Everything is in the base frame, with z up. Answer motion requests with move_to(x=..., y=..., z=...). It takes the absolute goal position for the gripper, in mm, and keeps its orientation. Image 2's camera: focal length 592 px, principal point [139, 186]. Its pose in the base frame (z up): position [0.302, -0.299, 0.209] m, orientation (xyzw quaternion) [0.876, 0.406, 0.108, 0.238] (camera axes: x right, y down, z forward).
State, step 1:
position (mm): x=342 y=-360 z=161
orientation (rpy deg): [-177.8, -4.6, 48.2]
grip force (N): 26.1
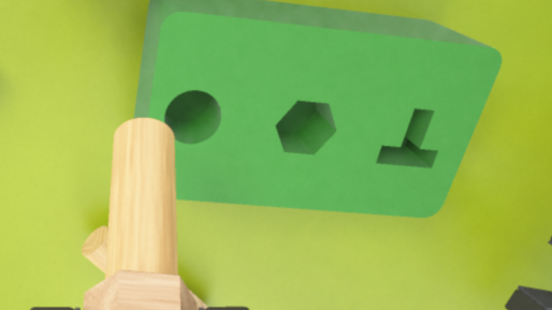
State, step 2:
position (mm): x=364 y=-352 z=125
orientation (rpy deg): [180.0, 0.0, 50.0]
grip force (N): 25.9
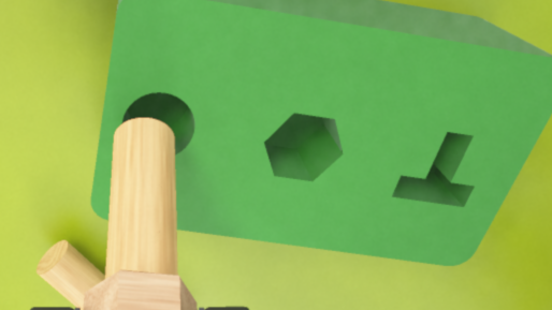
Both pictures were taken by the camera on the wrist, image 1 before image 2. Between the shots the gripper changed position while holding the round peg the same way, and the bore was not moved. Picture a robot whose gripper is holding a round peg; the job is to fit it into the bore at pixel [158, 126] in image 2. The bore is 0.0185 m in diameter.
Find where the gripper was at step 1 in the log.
x=342 y=-360 z=161
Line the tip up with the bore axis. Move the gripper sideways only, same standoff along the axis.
move_to(x=365, y=-348, z=125)
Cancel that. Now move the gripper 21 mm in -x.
move_to(x=343, y=-352, z=125)
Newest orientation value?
[180.0, 0.0, 50.0]
